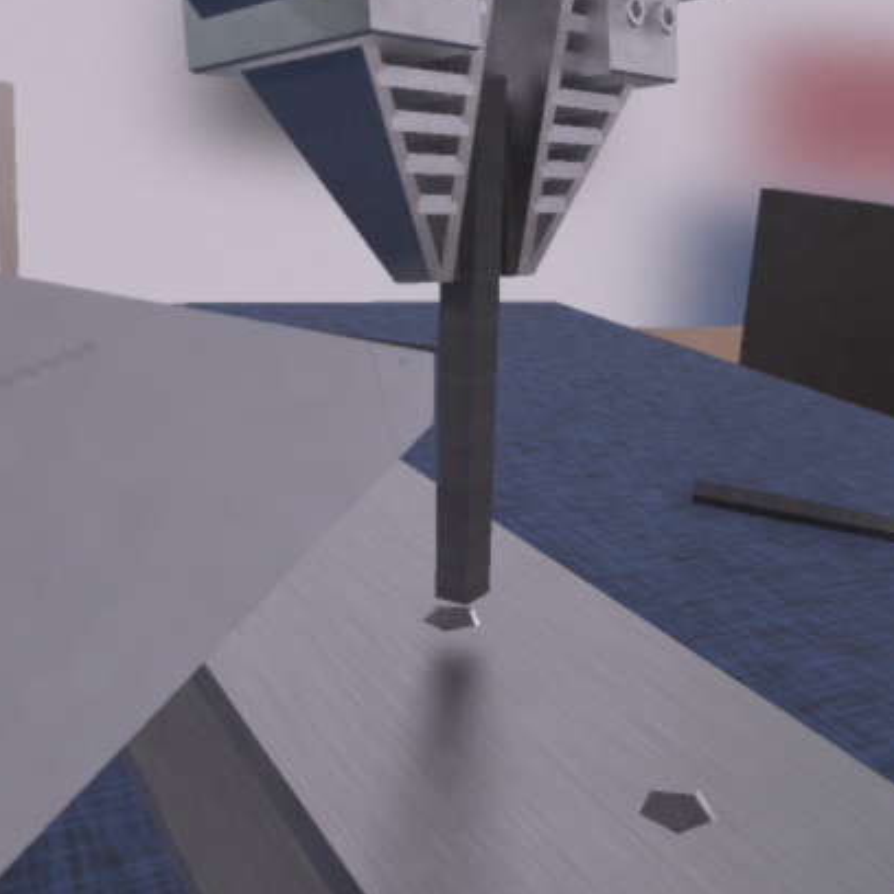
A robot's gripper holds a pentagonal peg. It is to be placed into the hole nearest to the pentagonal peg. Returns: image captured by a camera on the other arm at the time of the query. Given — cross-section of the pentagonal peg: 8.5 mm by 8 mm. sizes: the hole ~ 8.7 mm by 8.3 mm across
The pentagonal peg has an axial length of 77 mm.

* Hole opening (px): [450, 617]
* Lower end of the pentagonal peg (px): [460, 590]
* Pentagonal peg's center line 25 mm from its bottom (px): [464, 443]
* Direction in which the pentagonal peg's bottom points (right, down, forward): [-0.06, 0.92, 0.38]
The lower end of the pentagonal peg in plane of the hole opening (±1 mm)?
No
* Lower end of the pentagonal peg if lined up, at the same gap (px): [452, 583]
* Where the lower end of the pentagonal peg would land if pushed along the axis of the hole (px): [458, 624]
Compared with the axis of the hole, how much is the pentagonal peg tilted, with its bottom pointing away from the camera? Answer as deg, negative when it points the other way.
8
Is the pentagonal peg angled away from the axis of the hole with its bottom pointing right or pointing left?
Right
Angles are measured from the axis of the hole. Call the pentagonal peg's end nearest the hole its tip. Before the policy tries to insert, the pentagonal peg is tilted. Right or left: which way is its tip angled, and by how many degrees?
Right, 2 degrees
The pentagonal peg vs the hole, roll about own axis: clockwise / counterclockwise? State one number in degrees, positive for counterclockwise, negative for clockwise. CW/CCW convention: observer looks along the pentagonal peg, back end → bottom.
18
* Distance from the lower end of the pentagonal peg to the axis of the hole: 2.7 mm
